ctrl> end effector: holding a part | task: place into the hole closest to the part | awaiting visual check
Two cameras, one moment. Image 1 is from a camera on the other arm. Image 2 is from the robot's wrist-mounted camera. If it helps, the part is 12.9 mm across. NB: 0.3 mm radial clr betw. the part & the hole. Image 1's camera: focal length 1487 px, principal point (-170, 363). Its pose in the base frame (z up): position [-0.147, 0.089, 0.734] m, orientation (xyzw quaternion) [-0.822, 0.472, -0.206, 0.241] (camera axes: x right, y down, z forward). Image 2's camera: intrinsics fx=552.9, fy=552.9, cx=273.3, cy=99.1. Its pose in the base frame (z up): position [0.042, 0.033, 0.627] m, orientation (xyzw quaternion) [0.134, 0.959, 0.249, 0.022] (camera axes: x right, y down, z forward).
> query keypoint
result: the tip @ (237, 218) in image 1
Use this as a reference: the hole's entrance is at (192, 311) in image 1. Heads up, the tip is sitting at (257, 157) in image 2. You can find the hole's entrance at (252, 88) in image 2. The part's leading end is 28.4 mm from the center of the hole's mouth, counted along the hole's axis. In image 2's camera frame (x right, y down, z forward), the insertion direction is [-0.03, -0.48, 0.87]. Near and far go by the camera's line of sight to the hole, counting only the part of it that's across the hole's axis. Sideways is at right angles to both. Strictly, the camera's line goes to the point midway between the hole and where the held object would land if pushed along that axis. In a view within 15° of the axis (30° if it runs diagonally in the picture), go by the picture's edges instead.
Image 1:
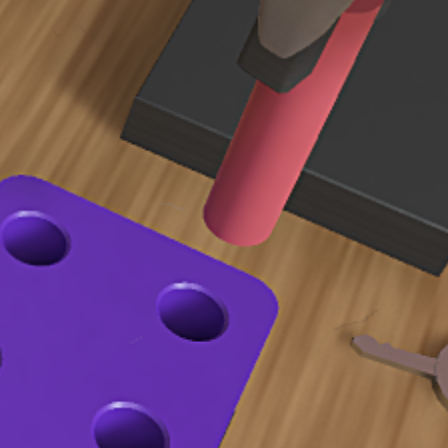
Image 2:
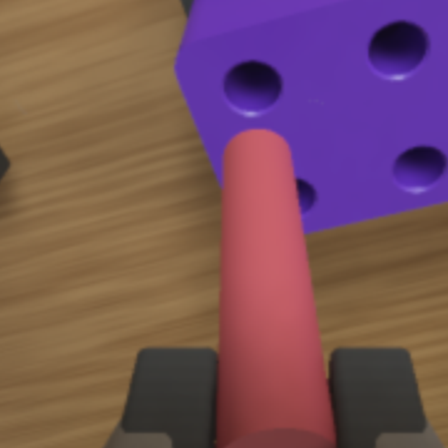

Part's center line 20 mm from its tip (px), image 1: (272, 141)
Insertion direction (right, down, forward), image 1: [-0.11, 0.59, 0.80]
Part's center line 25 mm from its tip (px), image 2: (263, 255)
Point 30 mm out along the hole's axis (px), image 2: (251, 163)
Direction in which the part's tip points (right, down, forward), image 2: [-0.07, -0.49, 0.87]
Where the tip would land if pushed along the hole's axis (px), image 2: (257, 87)
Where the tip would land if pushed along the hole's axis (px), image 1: (190, 315)
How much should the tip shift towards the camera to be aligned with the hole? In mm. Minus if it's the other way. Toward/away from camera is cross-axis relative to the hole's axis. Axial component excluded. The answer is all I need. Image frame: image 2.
-0.2
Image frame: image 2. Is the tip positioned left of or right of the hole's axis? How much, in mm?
1.1 mm right
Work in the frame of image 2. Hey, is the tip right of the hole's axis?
Yes
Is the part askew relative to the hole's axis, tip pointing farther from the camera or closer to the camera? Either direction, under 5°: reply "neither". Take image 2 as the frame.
neither
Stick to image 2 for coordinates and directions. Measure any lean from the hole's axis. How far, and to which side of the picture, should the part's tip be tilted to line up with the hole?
2.3° to the right
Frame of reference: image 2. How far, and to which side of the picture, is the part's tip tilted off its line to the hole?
2.3° to the left
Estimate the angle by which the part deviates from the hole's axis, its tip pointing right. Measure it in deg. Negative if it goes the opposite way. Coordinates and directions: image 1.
+1.3
